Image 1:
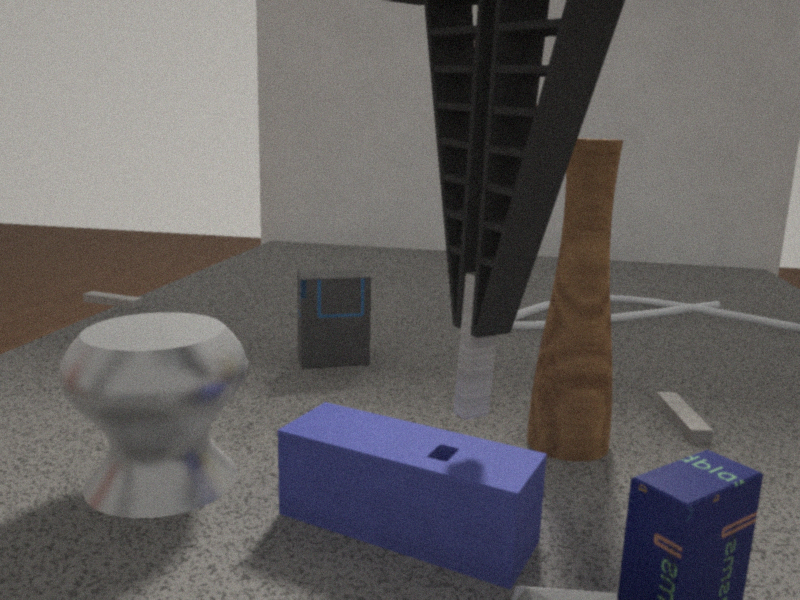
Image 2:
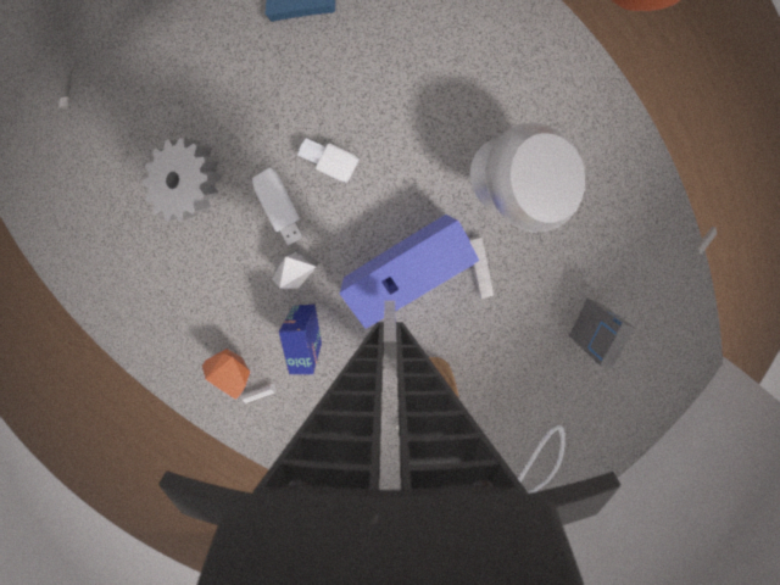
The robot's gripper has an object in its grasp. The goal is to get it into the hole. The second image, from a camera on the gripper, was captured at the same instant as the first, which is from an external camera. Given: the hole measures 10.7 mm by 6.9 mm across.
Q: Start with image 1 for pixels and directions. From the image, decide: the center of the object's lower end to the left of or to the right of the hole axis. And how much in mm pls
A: right, 8 mm
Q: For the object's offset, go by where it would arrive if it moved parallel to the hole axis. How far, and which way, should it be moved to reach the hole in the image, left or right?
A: 8 mm left
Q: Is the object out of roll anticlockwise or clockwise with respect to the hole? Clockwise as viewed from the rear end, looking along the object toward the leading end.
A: clockwise
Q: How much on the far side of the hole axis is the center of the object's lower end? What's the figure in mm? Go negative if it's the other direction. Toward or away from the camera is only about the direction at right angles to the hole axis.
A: 5
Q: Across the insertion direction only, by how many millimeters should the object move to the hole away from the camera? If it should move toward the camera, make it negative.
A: -5 mm
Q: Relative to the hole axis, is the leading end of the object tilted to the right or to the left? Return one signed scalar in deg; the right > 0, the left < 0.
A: -2
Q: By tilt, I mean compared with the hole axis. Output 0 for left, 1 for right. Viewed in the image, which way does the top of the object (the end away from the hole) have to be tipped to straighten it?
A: 0
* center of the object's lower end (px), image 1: (470, 413)
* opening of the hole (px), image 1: (443, 452)
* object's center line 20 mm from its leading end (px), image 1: (476, 354)
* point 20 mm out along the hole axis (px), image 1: (445, 393)
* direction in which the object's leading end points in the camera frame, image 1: [-0.06, 0.96, 0.28]
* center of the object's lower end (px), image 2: (389, 307)
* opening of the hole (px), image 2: (390, 285)
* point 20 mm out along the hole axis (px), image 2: (392, 298)
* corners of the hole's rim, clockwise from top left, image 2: (380, 281), (390, 275), (399, 289), (390, 295)
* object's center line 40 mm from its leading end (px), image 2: (389, 343)
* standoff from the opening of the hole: 12 mm
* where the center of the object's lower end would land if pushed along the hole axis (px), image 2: (388, 300)
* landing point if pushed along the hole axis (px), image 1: (469, 447)
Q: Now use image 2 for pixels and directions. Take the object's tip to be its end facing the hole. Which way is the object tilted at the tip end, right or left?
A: Right
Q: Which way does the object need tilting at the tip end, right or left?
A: Left
